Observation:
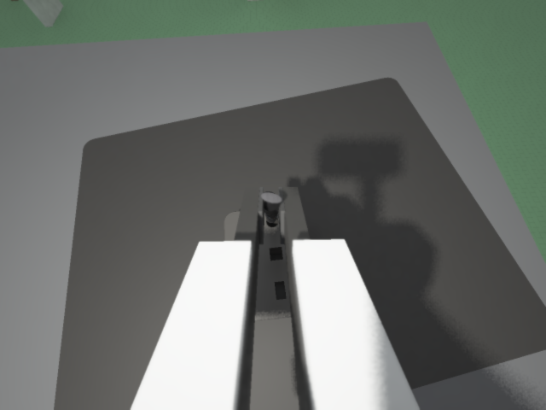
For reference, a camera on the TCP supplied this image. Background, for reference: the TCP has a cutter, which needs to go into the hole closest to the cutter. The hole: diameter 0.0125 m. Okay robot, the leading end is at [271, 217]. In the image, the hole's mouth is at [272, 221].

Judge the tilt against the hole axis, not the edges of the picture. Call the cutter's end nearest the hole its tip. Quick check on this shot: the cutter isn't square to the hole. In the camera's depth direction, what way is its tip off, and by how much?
Away from the camera, 16°
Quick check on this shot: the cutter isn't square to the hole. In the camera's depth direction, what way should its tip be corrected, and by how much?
Toward the camera, 16°
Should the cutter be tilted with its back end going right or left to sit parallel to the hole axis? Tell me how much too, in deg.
1° left
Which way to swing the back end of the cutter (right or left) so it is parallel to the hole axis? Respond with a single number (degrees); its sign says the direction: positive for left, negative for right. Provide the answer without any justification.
1
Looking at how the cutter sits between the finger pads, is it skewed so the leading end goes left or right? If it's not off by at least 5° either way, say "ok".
ok
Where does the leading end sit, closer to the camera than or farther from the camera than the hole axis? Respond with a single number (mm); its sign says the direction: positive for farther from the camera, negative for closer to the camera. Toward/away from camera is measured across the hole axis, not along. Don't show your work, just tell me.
0
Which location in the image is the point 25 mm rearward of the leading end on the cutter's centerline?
[271, 215]
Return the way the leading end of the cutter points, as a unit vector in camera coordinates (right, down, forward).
[-0.01, 0.14, 0.99]
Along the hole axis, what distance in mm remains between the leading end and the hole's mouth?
Hard to tell from this far: roughly 0 to 25 mm. A closer look would settle it.
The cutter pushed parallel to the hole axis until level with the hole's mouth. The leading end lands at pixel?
[271, 221]
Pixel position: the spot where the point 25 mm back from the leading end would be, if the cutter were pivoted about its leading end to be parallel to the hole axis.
[270, 207]
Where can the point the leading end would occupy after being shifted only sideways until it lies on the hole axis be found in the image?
[271, 217]
